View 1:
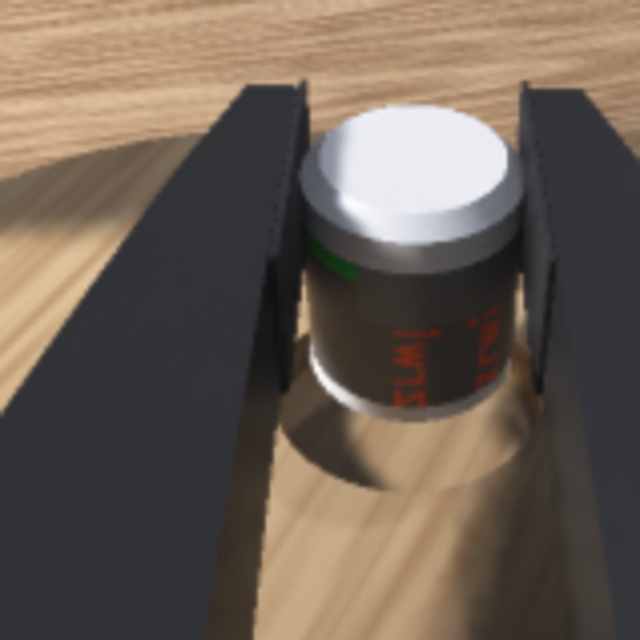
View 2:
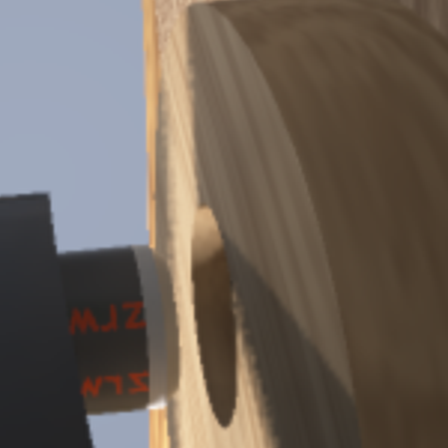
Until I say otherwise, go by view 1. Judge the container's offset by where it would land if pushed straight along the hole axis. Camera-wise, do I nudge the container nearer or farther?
farther
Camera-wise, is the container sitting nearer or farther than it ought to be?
nearer
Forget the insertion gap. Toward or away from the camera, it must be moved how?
Away from the camera
